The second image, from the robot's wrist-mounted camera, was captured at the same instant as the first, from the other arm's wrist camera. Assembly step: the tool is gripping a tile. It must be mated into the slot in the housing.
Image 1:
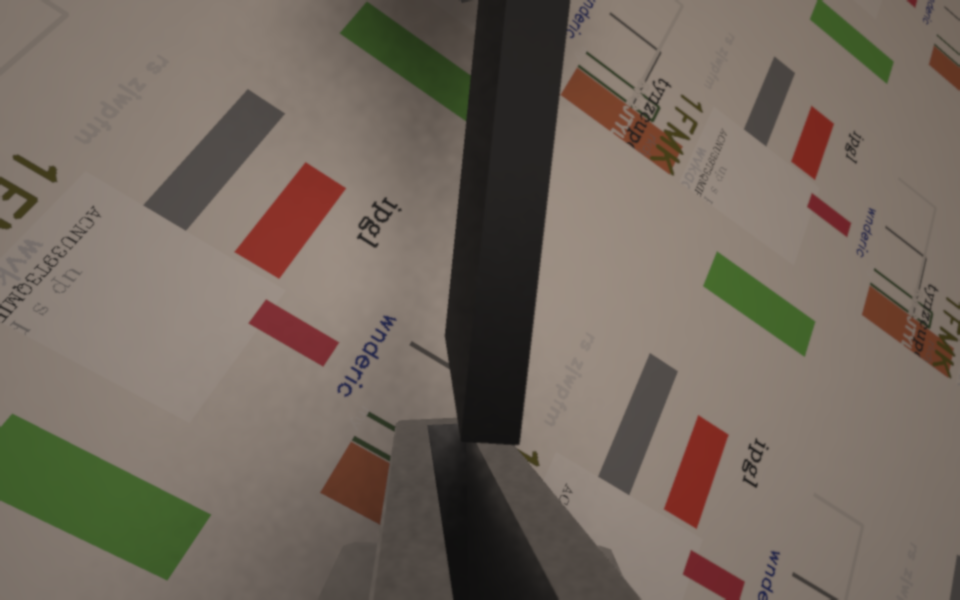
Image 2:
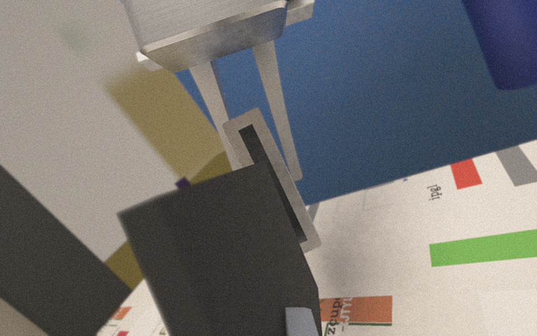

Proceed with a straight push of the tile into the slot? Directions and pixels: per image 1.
No. Swing the tile's rear end 7 deg left and 7 deg away from the camera, pivoting on its leading end. Roll it 2 deg counterclockwise, as seen from its rear end. Move the tile 17.1 mm towards the camera. Then guide it straight in.
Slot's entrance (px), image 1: [465, 478]
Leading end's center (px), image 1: [467, 369]
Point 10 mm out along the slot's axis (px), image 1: [463, 402]
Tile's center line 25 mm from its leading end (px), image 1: [482, 220]
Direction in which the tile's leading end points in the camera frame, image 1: [-0.10, 0.99, 0.07]
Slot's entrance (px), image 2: [274, 187]
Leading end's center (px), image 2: [285, 226]
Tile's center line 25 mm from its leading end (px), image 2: [280, 245]
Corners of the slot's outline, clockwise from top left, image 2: [237, 130], [252, 123], [307, 240], [294, 246]
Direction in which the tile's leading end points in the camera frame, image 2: [0.14, -0.08, 0.99]
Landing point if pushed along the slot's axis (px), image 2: [283, 217]
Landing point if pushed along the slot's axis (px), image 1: [468, 444]
